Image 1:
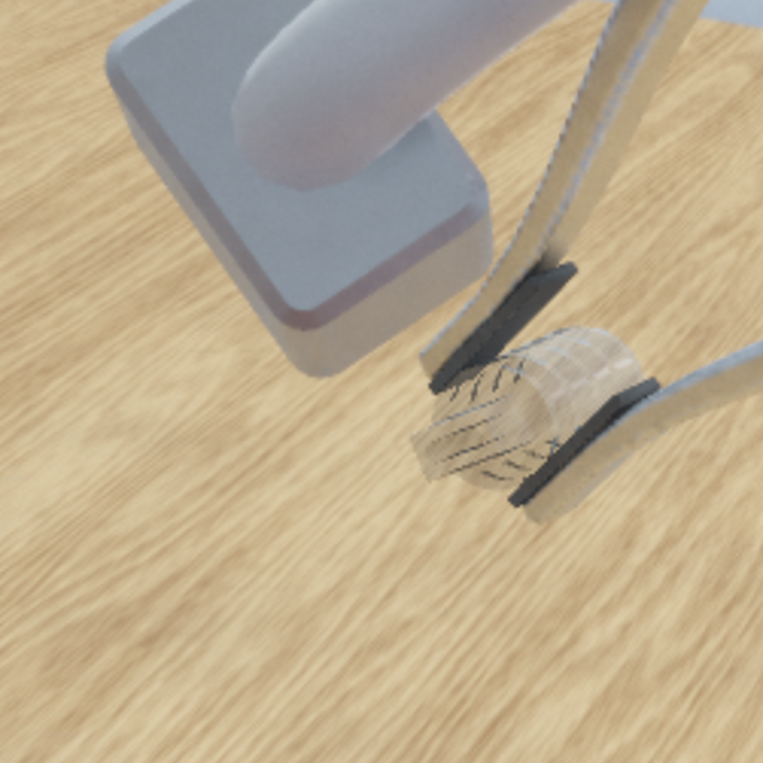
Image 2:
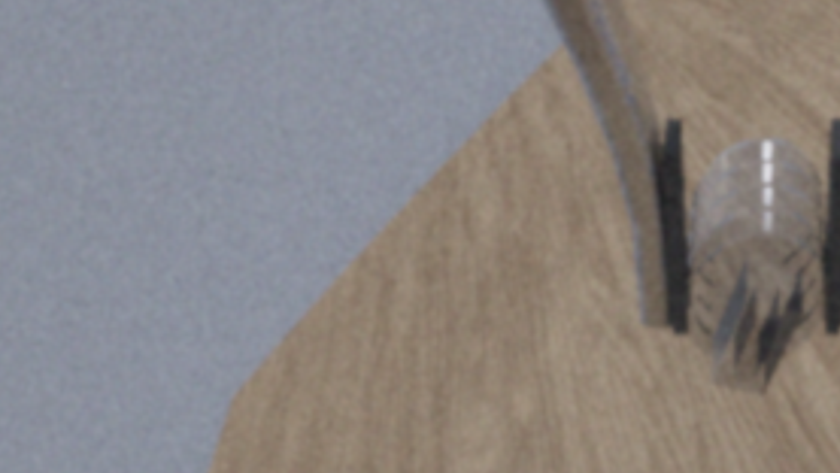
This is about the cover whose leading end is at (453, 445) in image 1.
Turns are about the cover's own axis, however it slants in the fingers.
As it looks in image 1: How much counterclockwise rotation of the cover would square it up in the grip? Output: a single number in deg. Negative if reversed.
18
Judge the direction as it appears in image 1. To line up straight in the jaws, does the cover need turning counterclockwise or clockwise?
counterclockwise
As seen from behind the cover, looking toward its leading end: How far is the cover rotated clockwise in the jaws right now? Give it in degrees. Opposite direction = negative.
-18
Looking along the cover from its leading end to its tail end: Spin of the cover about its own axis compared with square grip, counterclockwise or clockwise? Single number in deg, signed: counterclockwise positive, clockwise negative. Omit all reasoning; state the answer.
-18
